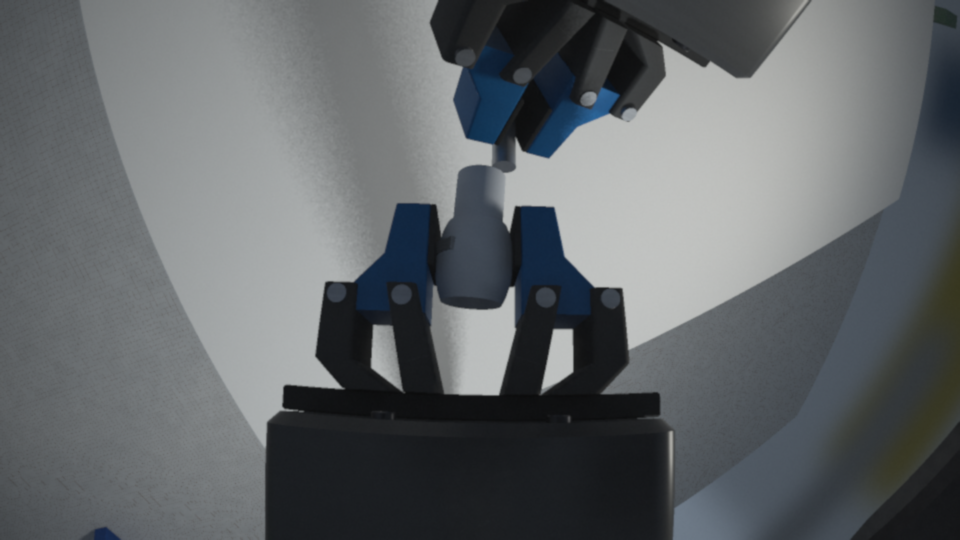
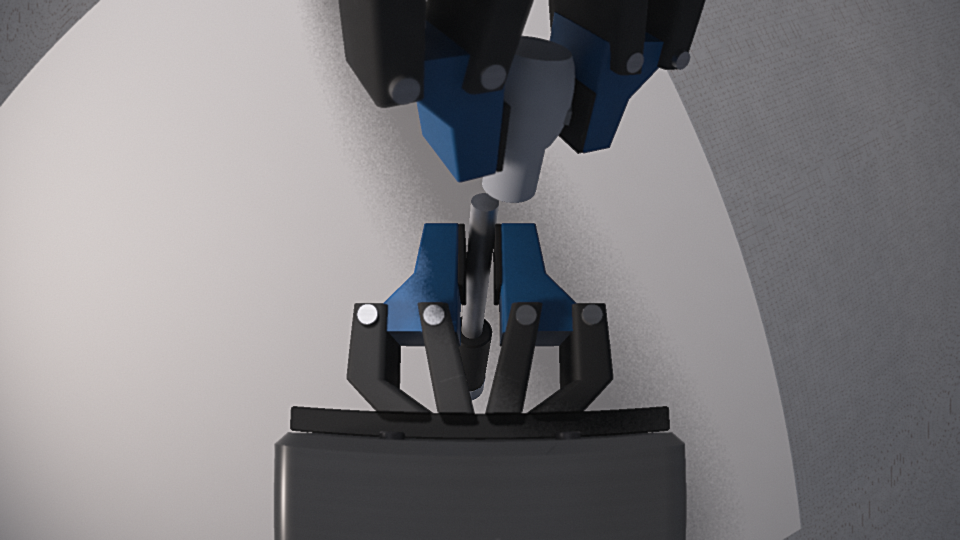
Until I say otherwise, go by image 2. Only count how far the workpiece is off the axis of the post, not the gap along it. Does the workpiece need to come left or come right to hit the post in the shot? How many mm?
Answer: Left, 5.2 mm
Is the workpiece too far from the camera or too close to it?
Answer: Too far from the camera, by 3.1 mm.
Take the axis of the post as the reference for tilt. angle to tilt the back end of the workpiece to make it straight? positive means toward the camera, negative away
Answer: +3°
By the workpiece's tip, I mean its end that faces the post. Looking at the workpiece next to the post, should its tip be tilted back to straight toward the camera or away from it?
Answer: Its tip should be tilted back away from the camera.
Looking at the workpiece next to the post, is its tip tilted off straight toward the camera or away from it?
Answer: Its tip is tilted off toward the camera.
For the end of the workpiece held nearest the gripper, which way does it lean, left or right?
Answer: right
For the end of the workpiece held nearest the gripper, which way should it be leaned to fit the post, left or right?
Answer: left
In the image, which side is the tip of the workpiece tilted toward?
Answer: Left
